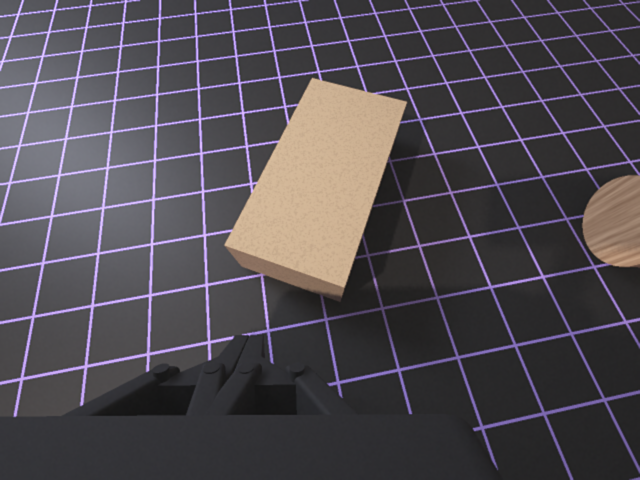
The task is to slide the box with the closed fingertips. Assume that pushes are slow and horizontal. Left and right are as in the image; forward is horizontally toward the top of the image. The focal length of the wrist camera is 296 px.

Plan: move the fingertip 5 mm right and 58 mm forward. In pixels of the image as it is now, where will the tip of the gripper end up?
(273, 226)

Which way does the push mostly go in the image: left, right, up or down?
up

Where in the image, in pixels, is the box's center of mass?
(325, 183)

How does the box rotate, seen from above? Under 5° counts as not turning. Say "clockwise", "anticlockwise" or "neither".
clockwise

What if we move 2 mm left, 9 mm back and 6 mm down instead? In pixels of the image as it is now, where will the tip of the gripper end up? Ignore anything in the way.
(247, 386)
